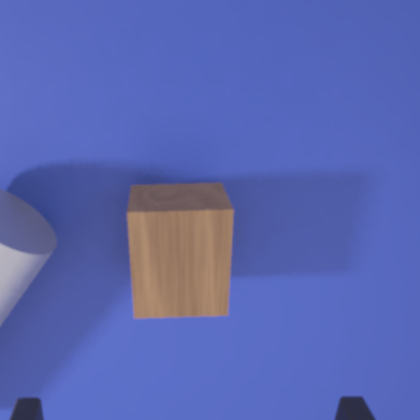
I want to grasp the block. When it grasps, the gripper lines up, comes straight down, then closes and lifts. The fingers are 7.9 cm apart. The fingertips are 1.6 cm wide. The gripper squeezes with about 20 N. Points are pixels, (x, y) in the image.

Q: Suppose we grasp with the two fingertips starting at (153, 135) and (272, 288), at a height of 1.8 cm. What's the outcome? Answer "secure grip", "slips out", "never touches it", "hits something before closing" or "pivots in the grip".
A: slips out
